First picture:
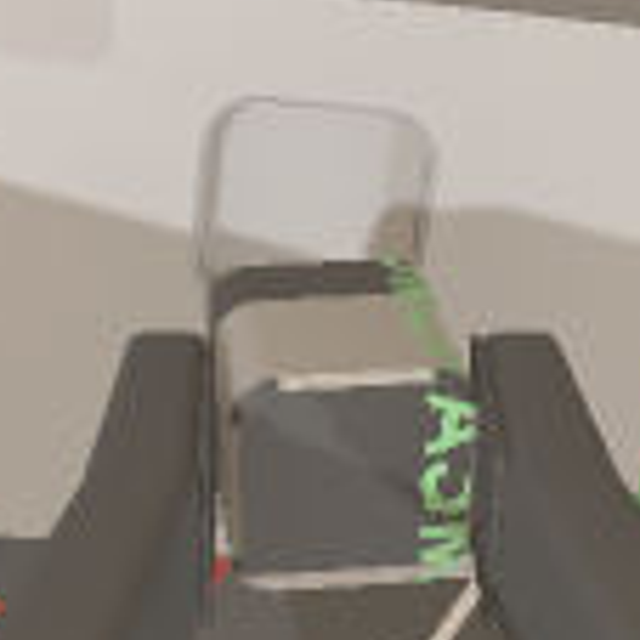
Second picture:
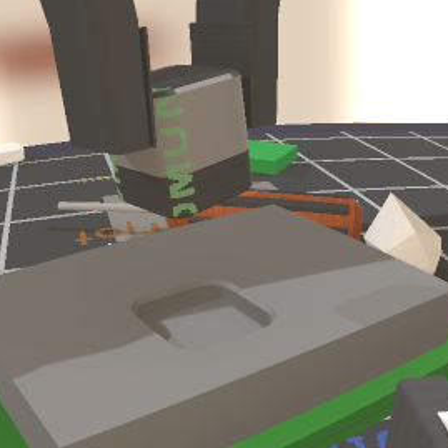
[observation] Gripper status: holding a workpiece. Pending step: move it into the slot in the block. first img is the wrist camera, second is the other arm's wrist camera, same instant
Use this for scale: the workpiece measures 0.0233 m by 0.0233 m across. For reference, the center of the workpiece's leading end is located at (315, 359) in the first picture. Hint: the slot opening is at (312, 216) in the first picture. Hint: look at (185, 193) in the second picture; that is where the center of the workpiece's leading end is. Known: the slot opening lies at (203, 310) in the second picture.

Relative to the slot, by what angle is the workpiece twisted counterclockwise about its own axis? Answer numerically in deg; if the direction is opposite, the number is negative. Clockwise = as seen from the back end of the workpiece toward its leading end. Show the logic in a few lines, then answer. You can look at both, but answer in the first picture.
Across its leading end, its midline runs from (214, 365) to (415, 353)
Matched to the slot, that would run from (214, 354) to (414, 363)
So it's rolled about 7° counterclockwise
Answer: 7
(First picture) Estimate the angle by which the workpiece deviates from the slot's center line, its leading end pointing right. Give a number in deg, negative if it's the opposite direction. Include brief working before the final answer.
Leading end at (315, 359)
20 mm back along its center line: (345, 456)
If it were straight, that would be at (320, 455)
The difference has a component of 24.7 px right
At about 10.48 px/mm, that's 24.7 / 10.48 = 2.4 mm
Its back end leans asin(2.4 / 20) = 7° that way, so its leading end points left
Answer: -7
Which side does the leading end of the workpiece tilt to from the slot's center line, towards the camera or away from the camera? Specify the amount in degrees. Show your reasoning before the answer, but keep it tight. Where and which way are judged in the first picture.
Leading end at (315, 359)
20 mm back along its center line: (345, 456)
If it were straight, that would be at (320, 455)
The difference has a component of 3.2 px away from the camera
At about 9.02 px/mm, that's 3.2 / 9.02 = 0.4 mm
Its back end leans asin(0.4 / 20) = 1° that way, so its leading end points towards the camera
Answer: 1° towards
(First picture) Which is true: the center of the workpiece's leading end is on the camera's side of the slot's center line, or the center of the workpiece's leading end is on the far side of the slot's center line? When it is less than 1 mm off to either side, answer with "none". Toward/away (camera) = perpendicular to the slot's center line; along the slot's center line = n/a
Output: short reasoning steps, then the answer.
The first picture: leading end at (315, 359), slot at (312, 216)
The second picture: leading end at (185, 193), slot at (203, 310)
Let g be the gap along the axis, d the offset away from the first picture's camera, and s the offset to the right in the first picture
s ≈ -0.5 mm
In the first picture it looks 15.1 mm out along the axis: 0.38 g + 0.92 d = 15.1
In the second picture it looks 25.5 mm out along the axis: 0.88 g + 0.34 d - 0.33 s = 25.5
Solving: g = 26.7 mm, d = 5.4 mm
Answer: Far side
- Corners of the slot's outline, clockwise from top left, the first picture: (214, 99), (437, 124), (403, 324), (194, 303)
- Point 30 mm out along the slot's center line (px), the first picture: (318, 328)
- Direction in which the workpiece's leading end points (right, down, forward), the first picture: [-0.12, -0.49, 0.87]
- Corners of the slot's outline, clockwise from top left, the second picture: (126, 304), (216, 277), (282, 317), (185, 352)
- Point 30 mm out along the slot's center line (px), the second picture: (200, 183)
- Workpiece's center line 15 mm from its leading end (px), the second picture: (175, 127)
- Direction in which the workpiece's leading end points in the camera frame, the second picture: [0.18, 0.80, 0.57]
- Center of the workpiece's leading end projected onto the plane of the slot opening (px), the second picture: (188, 302)
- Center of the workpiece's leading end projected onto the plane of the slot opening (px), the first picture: (310, 257)
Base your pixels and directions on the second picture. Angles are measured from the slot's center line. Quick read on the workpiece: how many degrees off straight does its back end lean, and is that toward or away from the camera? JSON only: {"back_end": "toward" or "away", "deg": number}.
{"back_end": "toward", "deg": 4}
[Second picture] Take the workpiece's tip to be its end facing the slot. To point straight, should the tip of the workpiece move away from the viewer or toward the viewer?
toward
